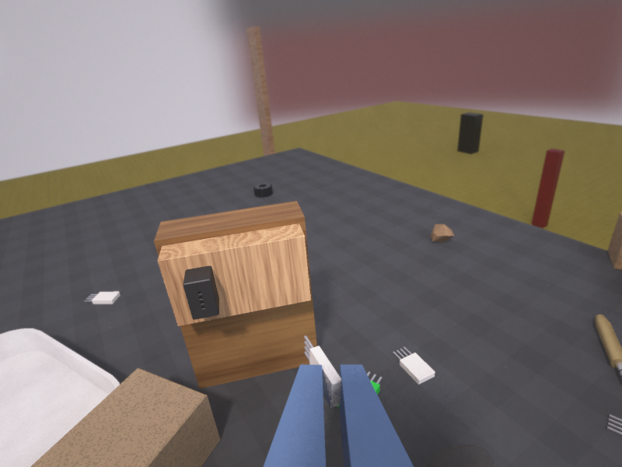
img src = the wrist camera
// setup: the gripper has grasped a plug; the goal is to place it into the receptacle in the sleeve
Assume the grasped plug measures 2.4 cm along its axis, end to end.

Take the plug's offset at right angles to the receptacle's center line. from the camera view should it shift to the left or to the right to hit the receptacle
to the left
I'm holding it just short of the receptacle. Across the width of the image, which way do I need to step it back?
To the left.
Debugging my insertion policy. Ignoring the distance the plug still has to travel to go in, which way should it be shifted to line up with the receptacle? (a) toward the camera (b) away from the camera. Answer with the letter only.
a
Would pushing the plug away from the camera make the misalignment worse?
Yes
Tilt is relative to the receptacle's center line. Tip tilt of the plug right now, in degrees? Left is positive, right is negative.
+13°
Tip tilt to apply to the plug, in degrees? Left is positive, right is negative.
-13°
